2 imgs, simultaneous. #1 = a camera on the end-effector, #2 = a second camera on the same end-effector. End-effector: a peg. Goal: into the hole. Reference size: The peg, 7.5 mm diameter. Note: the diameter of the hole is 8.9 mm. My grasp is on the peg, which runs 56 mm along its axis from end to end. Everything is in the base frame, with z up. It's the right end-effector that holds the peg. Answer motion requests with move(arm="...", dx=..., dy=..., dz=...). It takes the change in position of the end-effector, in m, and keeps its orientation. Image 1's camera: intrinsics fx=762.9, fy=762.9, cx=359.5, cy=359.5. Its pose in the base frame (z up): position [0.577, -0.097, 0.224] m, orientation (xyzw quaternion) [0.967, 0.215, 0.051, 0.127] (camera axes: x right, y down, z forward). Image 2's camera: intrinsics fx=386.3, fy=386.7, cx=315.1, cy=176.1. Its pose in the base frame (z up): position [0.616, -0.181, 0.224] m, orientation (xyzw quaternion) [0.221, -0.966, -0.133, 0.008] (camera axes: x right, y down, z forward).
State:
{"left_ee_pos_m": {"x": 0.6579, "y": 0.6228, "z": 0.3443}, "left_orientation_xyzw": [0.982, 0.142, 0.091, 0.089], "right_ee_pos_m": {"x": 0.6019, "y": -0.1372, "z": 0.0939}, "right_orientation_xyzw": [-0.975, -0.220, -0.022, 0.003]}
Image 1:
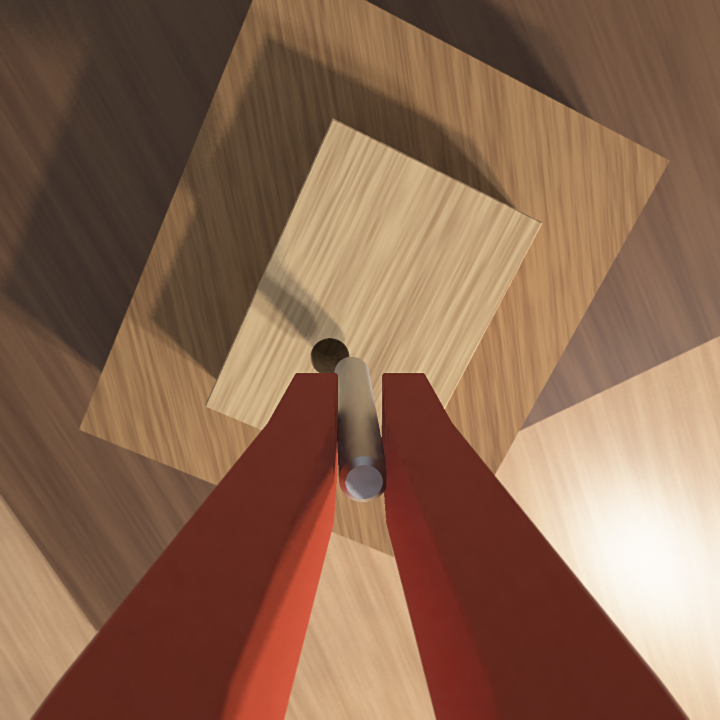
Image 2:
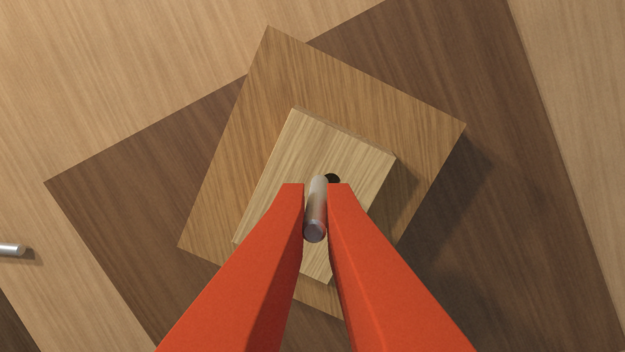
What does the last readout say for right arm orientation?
[-0.975, -0.220, -0.022, 0.003]
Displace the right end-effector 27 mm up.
move(arm="right", dx=0.0000, dy=0.0000, dz=0.0270)
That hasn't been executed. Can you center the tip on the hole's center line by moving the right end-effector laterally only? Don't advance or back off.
move(arm="right", dx=-0.0050, dy=-0.0004, dz=0.0000)
